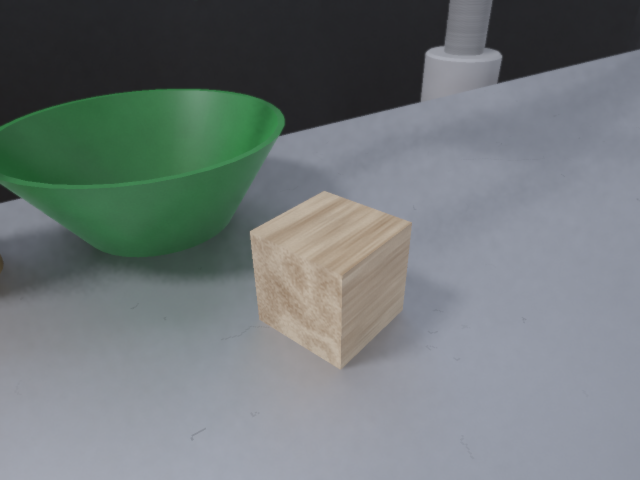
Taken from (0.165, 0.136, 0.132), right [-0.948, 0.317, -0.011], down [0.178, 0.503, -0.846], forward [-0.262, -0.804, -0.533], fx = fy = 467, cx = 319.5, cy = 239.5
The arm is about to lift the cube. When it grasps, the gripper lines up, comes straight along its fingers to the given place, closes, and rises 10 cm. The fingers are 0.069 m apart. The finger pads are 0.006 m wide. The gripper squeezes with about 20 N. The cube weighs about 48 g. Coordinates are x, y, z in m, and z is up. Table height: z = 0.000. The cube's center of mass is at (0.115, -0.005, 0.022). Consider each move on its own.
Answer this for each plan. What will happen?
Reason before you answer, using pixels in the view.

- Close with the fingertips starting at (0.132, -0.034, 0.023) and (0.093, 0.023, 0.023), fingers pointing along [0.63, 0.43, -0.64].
Open fingertips: (272, 241) and (415, 302)
Their height above the table: 0.023 m
Way in: clear.
The fingers overlap it by 0.028 m from their tips.
Width at the pads: 0.043 m
Once gripped, the pads press on it head-on.
Weight: about 48 g
Center of mass: (331, 273)
The pads can hold that.
Answer: It's held firmly, and lifts cleanly.

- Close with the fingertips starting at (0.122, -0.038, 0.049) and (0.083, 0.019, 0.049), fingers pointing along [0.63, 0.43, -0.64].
Open fingertips: (289, 180) and (442, 230)
Their height above the table: 0.049 m
Way in: clear.
Between the pads: nothing. They close 0.005 m to the side of it.
Answer: The fingers miss it, and close on air.

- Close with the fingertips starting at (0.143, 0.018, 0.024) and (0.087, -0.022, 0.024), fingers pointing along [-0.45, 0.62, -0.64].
Open fingertips: (276, 322) and (378, 235)
Their height above the table: 0.024 m
Way in: clear.
The fingers overlap it by 0.032 m from their tips.
Width at the pads: 0.043 m
Once gripped, the pads press on it head-on.
Weight: about 48 g
Center of mass: (331, 273)
The pads can hold that.
Answer: It's held firmly, and lifts cleanly.

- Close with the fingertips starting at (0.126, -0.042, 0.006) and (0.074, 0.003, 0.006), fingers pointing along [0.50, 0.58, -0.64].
Open fingertips: (282, 261) and (428, 295)
Their height above the table: 0.006 m
Way in: clear.
The fingers overlap it by 0.011 m from their tips.
They meet a corner or a slope.
That's too steep for friction to hold.
Answer: It slips out as the fingers close.

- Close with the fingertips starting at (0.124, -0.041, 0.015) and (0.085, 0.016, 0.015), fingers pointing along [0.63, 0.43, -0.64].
Open fingertips: (286, 244) and (422, 301)
Their height above the table: 0.015 m
Way in: clear.
The fingers overlap it by 0.015 m from their tips.
Width at the pads: 0.042 m
Once gripped, the pads press on it head-on.
Weight: about 48 g
Center of mass: (331, 273)
The pads can hold that.
Answer: It's held firmly, and lifts cleanly.

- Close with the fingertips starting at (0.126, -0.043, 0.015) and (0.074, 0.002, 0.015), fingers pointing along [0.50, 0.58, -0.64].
Open fingertips: (280, 244) and (429, 277)
Their height above the table: 0.015 m
Way in: clear.
The fingers overlap it by 0.009 m from their tips.
They meet a corner or a slope.
That's too steep for friction to hold.
Answer: It slips out as the fingers close.

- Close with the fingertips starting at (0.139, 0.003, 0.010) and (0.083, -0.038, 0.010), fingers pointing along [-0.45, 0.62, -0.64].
Open fingertips: (279, 322) and (371, 243)
Their height above the table: 0.010 m
Way in: a finger hits the bowl at (280, 131).
Answer: A finger hits the bowl on the way in.

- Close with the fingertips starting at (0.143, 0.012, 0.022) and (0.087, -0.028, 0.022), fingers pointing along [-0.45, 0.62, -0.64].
Open fingertips: (272, 315) and (372, 231)
Their height above the table: 0.022 m
Way in: clear.
The fingers overlap it by 0.029 m from their tips.
Width at the pads: 0.043 m
Once gripped, the pads press on it head-on.
Weight: about 48 g
Center of mass: (331, 273)
The pads can hold that.
Answer: It's held firmly, and lifts cleanly.
